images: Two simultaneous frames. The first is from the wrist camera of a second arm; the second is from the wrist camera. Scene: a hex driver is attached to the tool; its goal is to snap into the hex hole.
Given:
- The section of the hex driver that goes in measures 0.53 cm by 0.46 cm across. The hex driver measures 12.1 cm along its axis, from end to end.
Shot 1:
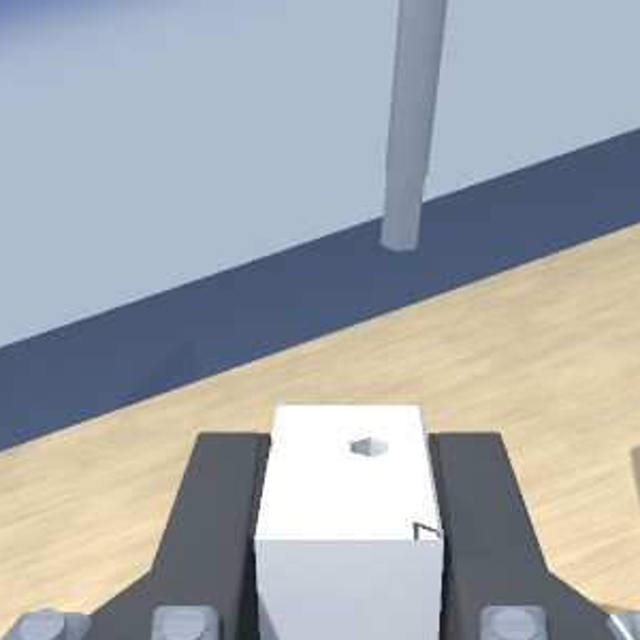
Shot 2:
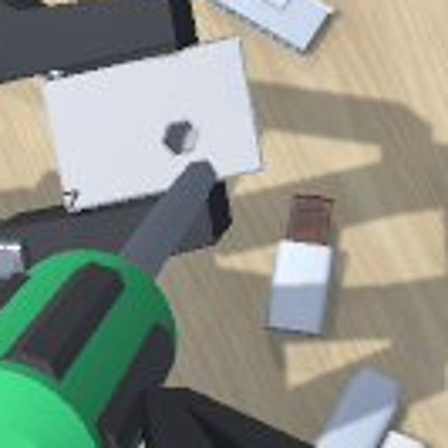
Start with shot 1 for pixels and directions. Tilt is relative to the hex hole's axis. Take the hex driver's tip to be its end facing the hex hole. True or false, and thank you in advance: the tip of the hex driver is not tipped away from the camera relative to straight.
False

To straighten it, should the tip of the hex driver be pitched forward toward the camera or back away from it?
The tip should be pitched forward toward the camera.

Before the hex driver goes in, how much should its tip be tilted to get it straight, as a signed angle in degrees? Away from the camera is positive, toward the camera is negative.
-10°

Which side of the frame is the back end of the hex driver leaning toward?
Right

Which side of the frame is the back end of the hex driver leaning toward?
Right

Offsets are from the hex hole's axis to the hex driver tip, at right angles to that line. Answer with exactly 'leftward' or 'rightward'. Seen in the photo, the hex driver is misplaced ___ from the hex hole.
rightward

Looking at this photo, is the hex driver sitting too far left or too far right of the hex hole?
It's sitting too far right.

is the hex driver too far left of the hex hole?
no

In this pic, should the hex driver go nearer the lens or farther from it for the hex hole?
Nearer

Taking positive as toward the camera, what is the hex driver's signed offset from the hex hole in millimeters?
-1.9 mm

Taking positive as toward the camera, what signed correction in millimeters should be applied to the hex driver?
+1.9 mm
